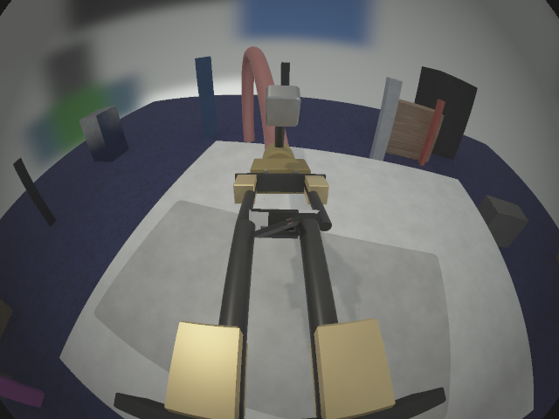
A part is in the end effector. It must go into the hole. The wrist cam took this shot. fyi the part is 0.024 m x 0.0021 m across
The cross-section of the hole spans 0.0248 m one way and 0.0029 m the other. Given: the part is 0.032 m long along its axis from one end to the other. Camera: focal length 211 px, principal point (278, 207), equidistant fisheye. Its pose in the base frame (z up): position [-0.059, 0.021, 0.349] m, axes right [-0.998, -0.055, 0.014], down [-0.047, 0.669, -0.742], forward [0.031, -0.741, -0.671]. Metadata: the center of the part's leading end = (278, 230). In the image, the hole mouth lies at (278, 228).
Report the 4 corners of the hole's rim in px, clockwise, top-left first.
(261, 226), (295, 227), (295, 231), (261, 230)
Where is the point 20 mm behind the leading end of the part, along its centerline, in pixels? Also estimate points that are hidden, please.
(277, 227)
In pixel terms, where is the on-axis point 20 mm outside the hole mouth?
(278, 230)
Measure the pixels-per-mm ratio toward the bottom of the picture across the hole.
1.4
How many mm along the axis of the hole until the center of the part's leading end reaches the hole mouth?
Unclear from nearly end-on: about 13 to 29 mm. A side view would settle it.
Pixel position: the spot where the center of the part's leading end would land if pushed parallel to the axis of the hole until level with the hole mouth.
(278, 228)
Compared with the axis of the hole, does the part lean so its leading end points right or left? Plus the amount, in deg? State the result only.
1.0° right
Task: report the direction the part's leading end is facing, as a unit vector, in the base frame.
[0.00, -0.62, -0.79]
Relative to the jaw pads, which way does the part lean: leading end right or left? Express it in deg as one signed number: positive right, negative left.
1.6
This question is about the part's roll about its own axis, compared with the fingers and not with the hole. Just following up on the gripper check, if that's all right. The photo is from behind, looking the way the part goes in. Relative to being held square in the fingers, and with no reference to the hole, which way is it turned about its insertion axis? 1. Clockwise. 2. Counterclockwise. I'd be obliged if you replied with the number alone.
2
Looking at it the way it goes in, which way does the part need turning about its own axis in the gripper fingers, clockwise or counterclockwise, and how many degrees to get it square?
18.9° clockwise
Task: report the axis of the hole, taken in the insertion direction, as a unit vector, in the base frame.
[0.03, -0.70, -0.72]
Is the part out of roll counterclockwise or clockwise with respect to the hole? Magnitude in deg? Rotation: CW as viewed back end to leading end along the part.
21.1° counterclockwise
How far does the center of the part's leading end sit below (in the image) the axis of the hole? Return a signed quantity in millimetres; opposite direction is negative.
-0.1
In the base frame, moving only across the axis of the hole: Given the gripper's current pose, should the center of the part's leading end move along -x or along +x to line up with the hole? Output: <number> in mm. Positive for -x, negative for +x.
0.3
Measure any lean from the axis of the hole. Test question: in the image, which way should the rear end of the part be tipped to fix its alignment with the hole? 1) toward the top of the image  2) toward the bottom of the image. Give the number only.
2
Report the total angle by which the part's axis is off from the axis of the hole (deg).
6.3
